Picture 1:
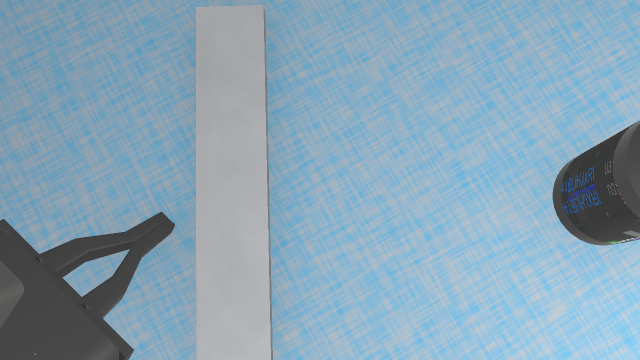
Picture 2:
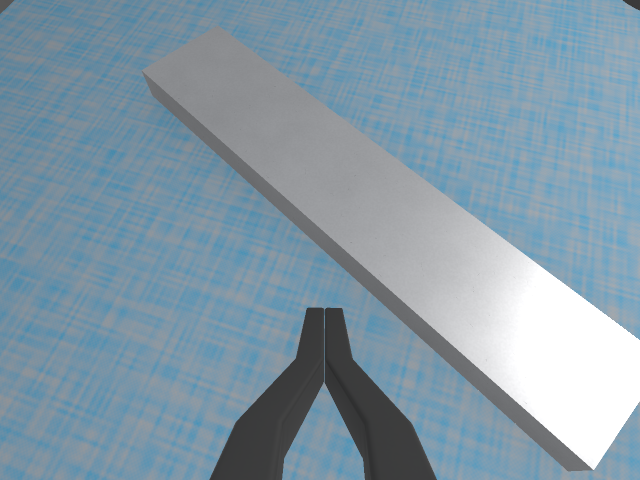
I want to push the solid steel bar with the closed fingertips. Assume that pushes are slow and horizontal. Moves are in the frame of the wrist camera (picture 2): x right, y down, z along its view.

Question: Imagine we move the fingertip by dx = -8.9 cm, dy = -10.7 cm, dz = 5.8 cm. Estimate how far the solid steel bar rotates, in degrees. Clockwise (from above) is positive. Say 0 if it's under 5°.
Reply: 0

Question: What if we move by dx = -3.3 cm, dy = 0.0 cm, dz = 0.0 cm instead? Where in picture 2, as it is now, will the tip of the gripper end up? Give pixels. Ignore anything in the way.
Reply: (227, 320)

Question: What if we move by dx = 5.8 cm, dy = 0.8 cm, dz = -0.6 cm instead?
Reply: (499, 347)
